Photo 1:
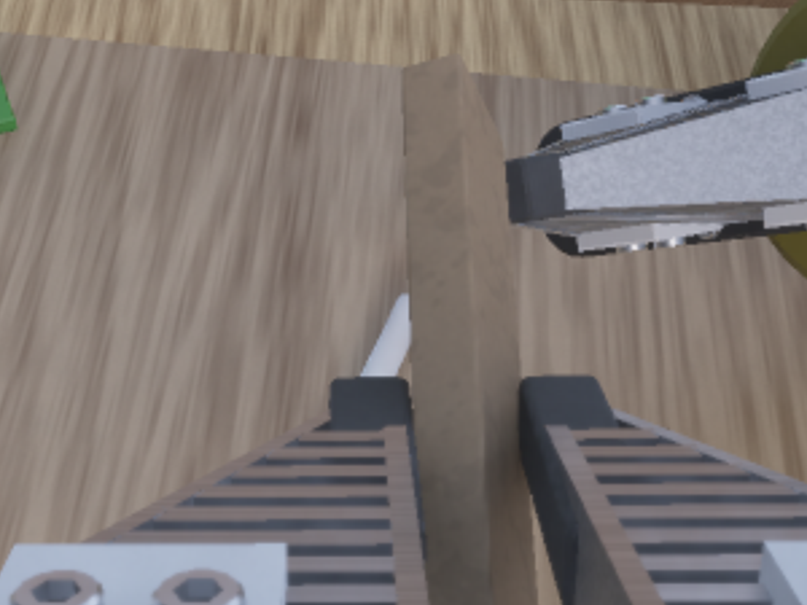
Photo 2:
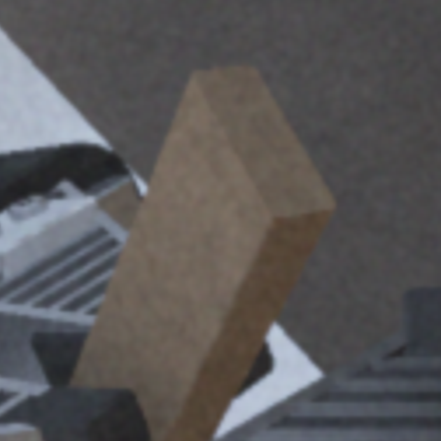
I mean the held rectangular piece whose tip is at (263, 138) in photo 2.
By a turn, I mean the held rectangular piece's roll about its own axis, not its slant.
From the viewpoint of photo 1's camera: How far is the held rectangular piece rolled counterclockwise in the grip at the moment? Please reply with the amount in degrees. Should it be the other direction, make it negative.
21
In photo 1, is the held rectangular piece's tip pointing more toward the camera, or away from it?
Away
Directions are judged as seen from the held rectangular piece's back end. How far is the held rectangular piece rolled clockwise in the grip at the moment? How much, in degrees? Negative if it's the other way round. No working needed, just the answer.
-21
